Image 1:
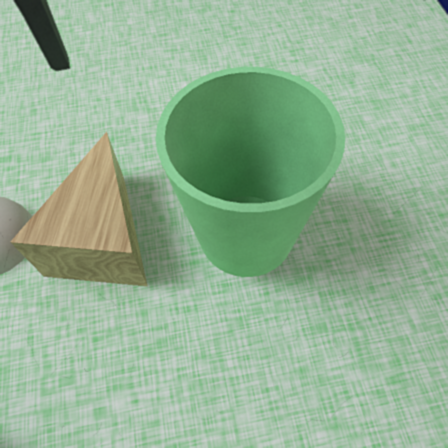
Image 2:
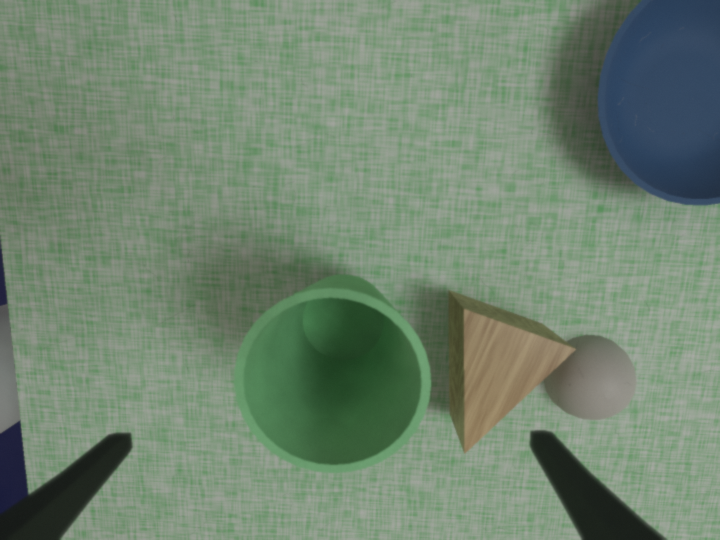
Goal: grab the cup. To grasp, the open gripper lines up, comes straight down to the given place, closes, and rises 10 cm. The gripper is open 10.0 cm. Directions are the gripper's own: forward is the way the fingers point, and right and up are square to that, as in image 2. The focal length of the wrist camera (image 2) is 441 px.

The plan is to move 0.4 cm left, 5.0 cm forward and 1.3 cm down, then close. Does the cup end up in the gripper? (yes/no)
no

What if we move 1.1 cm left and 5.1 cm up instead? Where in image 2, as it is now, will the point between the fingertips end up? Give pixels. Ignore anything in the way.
[276, 235]

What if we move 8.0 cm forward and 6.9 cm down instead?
[347, 479]

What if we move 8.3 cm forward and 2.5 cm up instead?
[343, 276]

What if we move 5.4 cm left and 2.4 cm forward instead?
[160, 395]

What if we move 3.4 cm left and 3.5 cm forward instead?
[233, 381]

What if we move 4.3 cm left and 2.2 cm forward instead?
[193, 398]

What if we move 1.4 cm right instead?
[383, 438]
